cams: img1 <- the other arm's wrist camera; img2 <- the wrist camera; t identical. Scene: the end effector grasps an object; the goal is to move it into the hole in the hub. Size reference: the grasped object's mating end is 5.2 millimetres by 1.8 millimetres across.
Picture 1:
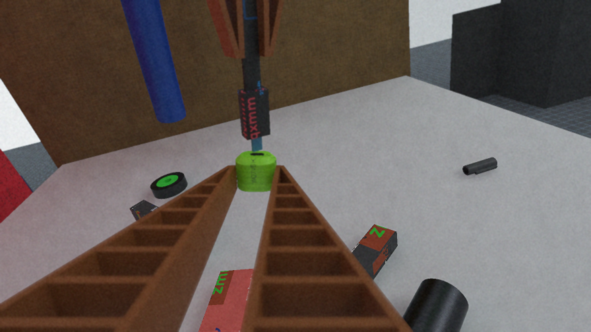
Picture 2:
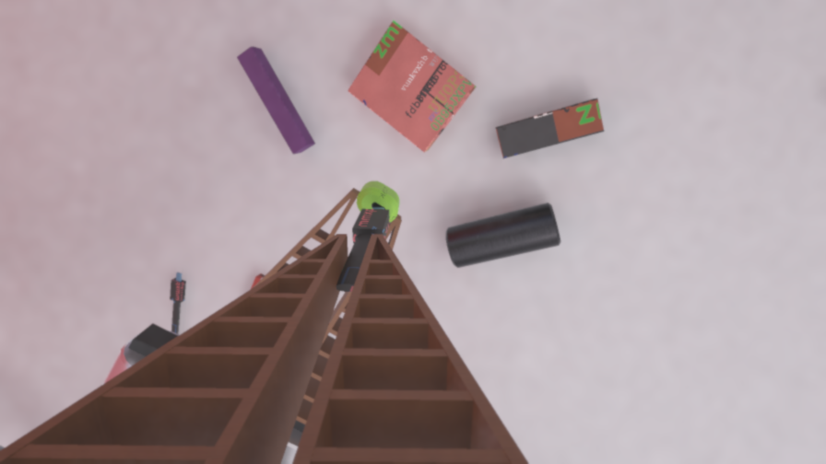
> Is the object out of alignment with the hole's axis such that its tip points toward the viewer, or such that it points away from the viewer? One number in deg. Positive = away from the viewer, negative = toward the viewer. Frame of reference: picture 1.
6
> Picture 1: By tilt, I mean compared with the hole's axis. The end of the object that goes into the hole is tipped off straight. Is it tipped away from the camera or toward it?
away
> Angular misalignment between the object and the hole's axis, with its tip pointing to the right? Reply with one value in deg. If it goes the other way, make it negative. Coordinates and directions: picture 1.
1
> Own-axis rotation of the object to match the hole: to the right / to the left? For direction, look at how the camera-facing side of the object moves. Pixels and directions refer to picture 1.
left
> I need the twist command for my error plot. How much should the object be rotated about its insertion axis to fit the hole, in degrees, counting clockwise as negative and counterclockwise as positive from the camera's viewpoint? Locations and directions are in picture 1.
-31°
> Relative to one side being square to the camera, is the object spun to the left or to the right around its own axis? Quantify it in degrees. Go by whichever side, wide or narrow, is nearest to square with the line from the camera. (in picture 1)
Can't tell exactly from this view: probably between 9° left and 31° right. A closer look or another angle would help.
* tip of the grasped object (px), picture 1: (257, 150)
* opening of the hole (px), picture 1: (257, 154)
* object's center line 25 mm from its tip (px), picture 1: (253, 96)
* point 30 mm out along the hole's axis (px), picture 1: (253, 87)
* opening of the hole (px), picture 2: (378, 207)
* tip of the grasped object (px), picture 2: (378, 209)
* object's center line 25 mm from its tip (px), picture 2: (369, 233)
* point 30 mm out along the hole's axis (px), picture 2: (371, 229)
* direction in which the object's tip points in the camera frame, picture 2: [0.06, -0.39, 0.92]
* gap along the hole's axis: 2.0 mm
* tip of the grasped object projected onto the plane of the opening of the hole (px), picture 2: (378, 208)
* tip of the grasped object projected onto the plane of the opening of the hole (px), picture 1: (257, 154)
